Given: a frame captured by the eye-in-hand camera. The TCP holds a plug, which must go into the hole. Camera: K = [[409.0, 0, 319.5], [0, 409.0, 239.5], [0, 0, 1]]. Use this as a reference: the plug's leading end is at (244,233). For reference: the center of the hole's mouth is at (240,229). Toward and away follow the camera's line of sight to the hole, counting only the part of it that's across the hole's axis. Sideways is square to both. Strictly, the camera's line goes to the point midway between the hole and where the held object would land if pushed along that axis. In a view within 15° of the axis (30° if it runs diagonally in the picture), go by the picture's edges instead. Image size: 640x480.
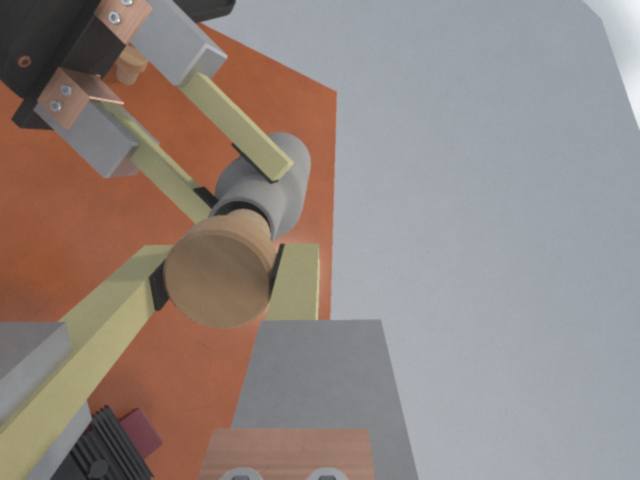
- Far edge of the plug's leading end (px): (232,254)
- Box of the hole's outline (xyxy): [210, 200, 270, 257]
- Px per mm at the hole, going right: 3.0
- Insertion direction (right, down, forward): [0.01, -0.35, 0.94]

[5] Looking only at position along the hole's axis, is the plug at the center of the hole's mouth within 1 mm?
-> No
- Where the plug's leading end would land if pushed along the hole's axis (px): (246,229)
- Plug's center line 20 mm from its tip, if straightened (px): (231,257)

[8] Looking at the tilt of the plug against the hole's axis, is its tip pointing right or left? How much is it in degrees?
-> 0 degrees

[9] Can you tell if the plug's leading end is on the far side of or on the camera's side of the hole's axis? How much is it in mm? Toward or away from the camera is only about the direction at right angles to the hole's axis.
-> 1.1 mm to the camera's side

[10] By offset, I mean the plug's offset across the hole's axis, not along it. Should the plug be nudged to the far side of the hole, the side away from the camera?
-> Yes
